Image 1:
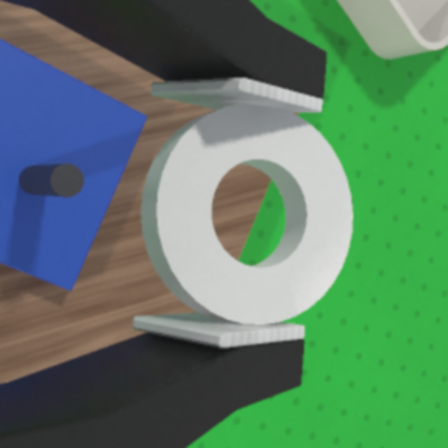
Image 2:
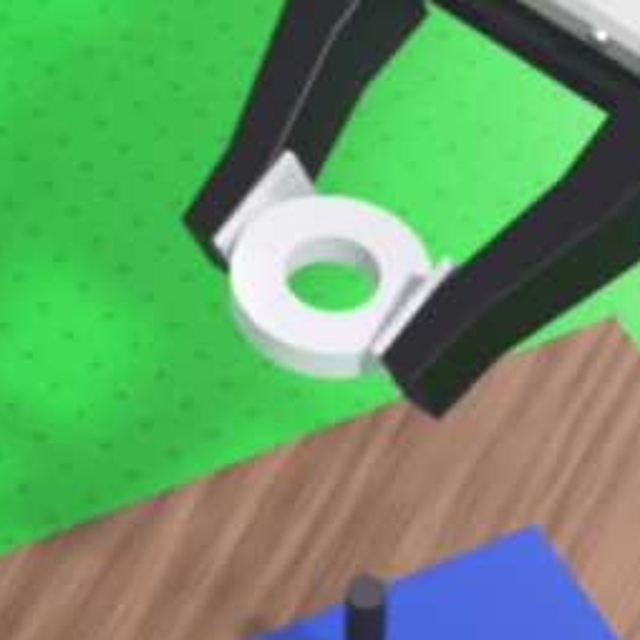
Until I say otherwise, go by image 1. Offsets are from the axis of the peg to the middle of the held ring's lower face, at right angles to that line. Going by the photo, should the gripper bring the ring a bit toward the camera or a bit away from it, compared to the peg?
A bit toward the camera, 7.0 mm.
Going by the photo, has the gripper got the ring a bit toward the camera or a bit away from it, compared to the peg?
A bit away from the camera, 7.0 mm.
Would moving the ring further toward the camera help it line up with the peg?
Yes
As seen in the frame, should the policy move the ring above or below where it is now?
Above
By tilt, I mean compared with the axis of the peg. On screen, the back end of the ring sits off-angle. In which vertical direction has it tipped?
Up
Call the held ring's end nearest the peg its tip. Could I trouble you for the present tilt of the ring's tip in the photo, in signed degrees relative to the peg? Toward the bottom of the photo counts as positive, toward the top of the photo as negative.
+5°
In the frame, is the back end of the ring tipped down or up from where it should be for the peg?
up
